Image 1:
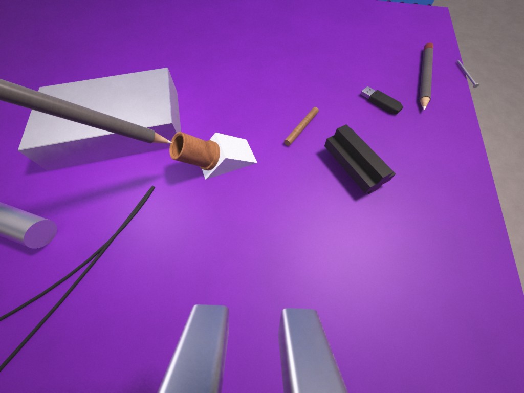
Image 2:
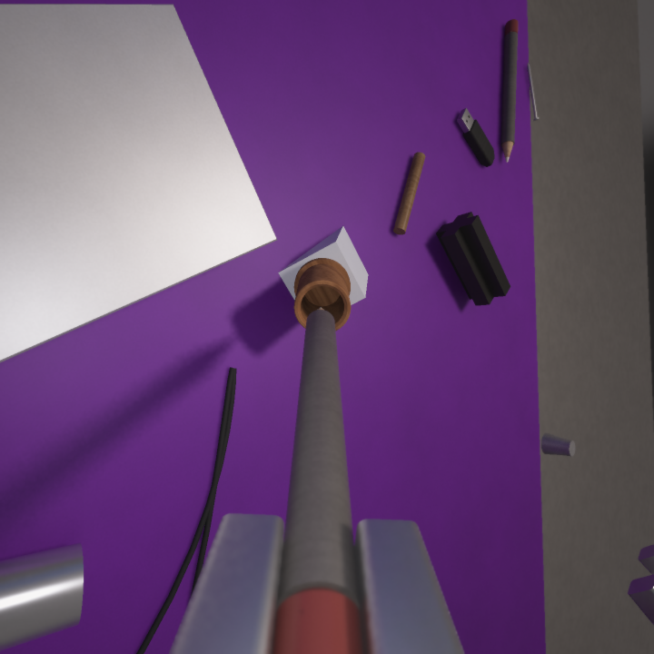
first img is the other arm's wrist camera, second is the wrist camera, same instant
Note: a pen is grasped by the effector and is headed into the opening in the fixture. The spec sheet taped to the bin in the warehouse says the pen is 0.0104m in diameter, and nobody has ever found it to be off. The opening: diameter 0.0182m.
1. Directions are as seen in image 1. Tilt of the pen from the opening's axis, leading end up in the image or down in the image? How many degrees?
0°
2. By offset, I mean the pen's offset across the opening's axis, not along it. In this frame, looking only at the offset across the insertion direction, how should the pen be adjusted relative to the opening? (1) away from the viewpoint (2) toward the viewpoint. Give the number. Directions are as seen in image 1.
2
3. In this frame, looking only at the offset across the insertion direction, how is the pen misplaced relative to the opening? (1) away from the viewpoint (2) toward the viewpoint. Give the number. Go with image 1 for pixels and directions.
1
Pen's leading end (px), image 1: [171, 143]
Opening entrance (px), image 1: [176, 145]
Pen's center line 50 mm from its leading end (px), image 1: [99, 120]
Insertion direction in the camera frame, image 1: [0.65, 0.13, 0.75]
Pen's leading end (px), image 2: [320, 308]
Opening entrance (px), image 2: [322, 308]
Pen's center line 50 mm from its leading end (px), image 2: [320, 367]
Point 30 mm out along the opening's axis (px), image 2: [322, 337]
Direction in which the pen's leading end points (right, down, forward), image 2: [-0.01, -0.37, 0.93]
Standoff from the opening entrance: 4 mm
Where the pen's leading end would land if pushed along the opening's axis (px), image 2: [320, 305]
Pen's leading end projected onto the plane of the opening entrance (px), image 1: [176, 144]
